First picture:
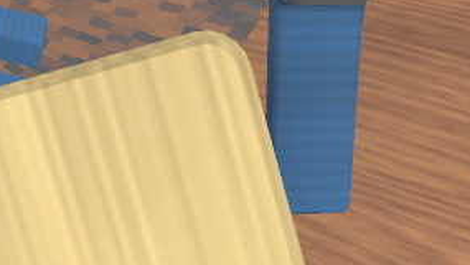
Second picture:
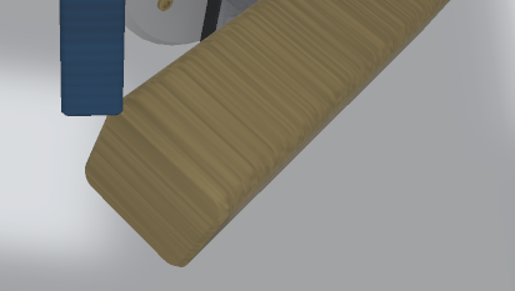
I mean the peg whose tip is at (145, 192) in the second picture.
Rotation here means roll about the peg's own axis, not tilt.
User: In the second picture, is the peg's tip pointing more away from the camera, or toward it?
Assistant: toward
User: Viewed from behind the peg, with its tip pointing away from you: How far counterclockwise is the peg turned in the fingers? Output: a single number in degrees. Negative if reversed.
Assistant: 15.0
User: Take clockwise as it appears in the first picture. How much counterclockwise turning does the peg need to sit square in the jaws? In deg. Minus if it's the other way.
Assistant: -15.0
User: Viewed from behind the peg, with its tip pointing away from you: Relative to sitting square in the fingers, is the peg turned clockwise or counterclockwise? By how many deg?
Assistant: counterclockwise, 15.0 deg
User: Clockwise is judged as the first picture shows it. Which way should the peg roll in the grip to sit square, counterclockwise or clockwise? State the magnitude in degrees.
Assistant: clockwise, 15.0 deg
